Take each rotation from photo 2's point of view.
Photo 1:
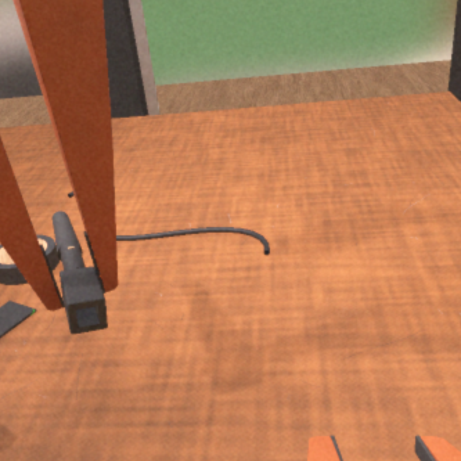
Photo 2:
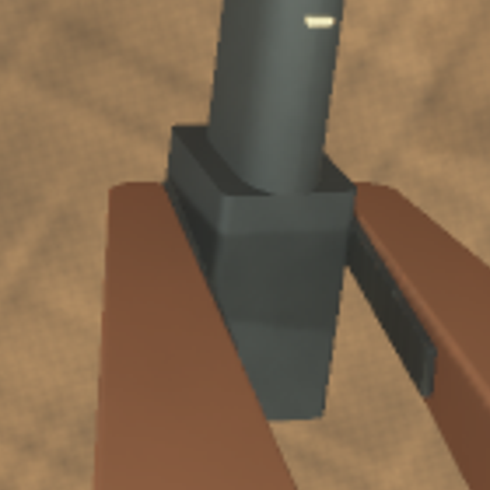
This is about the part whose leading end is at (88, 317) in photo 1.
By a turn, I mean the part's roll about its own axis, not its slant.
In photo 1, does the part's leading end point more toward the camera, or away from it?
Toward
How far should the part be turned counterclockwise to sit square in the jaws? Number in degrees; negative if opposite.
-10
